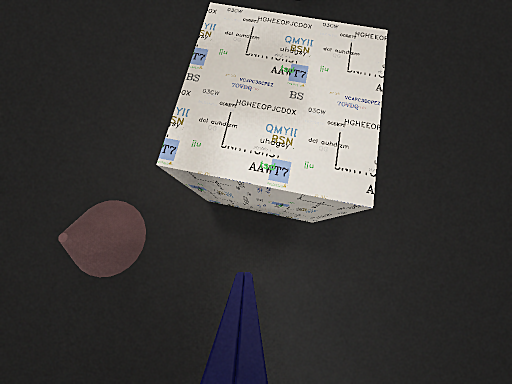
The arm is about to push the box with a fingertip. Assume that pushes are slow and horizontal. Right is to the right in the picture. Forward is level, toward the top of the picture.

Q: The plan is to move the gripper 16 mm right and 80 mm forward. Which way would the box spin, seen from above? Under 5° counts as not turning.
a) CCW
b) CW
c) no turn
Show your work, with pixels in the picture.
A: The push goes from (244, 275) to (271, 140).
In the picture, it goes mostly up.
The center of mass is at (273, 138). Projected to the push's height, it's at (274, 129).
The push's line passes through the center of mass.
Pushing up, through the center of mass, slides it with almost no turn.
Answer: c
